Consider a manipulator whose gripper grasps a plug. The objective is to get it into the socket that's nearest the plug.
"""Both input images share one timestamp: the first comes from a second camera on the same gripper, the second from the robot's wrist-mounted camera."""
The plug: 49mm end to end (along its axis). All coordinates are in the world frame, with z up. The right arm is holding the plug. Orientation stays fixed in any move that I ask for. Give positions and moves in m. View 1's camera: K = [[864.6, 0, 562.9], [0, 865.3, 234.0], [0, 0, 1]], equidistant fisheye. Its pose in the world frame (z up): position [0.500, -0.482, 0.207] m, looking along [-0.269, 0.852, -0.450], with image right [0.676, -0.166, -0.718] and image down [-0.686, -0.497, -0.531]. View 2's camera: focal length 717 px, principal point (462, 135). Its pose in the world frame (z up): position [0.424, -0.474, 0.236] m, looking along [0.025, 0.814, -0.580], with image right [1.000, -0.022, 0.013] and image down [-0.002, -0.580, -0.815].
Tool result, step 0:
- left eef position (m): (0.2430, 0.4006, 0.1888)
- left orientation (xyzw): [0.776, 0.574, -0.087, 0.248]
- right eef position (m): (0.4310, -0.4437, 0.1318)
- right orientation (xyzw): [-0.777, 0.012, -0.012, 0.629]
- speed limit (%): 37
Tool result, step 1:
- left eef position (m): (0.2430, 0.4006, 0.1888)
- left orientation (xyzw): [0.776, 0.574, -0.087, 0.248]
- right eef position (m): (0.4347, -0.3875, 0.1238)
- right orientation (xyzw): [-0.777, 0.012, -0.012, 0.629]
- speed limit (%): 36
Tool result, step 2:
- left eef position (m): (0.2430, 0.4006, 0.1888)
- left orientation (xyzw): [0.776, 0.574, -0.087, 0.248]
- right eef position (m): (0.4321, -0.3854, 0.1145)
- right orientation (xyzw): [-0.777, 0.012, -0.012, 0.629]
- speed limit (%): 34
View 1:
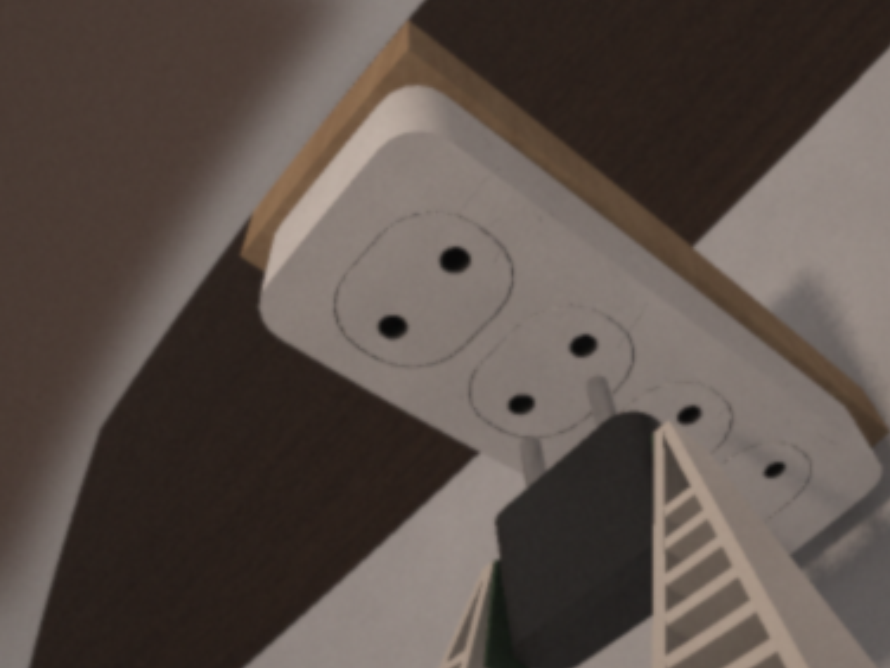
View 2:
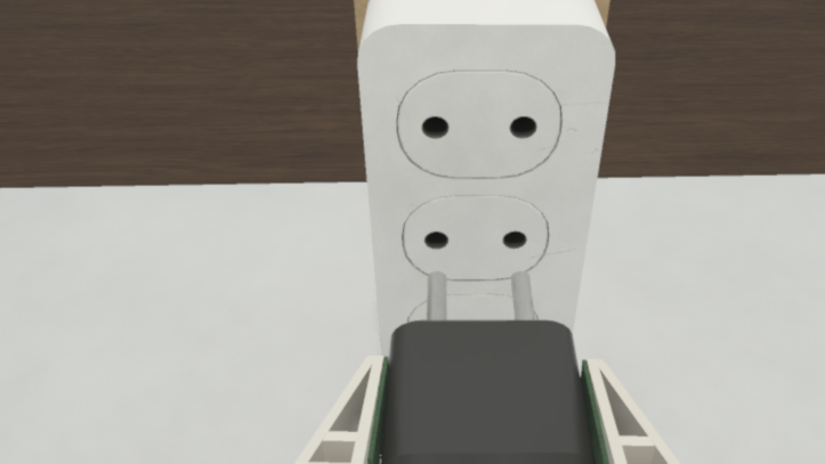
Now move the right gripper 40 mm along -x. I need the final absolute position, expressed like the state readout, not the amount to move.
(0.3921, -0.3854, 0.1145)
